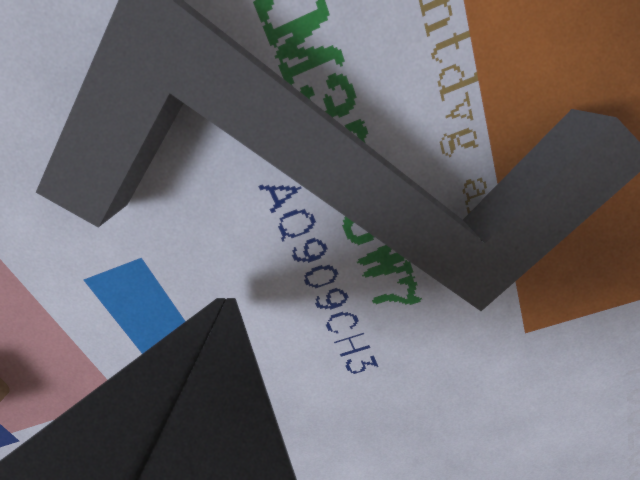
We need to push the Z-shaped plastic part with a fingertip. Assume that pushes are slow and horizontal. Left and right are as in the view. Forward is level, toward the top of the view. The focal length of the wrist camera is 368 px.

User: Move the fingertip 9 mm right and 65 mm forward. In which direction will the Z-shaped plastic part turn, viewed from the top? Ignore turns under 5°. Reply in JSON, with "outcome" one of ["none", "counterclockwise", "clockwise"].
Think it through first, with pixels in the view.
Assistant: The push goes from (228, 309) to (238, 44).
In the view, it goes mostly up.
The center of mass is at (340, 166).
The push's line passes left of the center of mass.
Pushing up, left of the center of mass, turns it clockwise.
Answer: {"outcome": "clockwise"}
